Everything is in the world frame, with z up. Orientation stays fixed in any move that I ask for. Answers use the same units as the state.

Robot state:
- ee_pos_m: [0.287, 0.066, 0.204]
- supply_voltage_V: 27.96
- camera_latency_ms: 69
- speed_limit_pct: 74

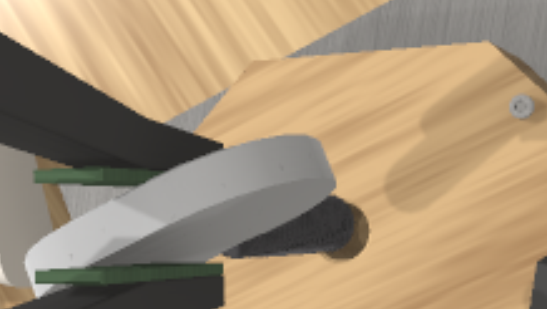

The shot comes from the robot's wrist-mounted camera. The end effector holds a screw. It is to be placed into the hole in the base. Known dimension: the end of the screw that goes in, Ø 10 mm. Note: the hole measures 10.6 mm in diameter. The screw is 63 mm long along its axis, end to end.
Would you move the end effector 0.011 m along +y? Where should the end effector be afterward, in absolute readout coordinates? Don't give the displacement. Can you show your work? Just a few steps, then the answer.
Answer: Now at [0.287, 0.066, 0.204]
Move by [0.000, 0.011, 0.000]
x: 0.287 + 0.000 = 0.287
y: 0.066 + 0.011 = 0.077
z: 0.204 + 0.000 = 0.204
Answer: [0.287, 0.077, 0.204]
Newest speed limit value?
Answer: 74%
